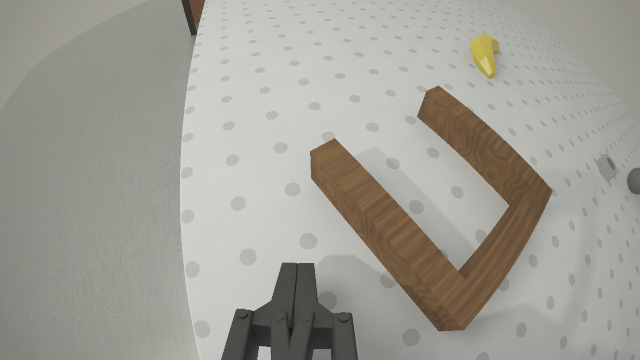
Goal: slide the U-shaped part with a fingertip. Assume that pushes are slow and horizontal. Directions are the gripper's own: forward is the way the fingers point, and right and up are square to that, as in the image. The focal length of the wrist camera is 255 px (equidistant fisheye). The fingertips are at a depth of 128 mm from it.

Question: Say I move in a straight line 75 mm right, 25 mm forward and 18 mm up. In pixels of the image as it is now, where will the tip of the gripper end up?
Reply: (425, 220)

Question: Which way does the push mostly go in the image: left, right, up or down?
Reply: right

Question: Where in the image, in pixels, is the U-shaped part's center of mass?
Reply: (462, 201)

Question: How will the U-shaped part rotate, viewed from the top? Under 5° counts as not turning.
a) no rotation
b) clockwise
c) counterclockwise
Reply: a

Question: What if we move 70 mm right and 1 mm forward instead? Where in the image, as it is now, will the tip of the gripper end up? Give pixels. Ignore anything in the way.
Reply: (424, 269)
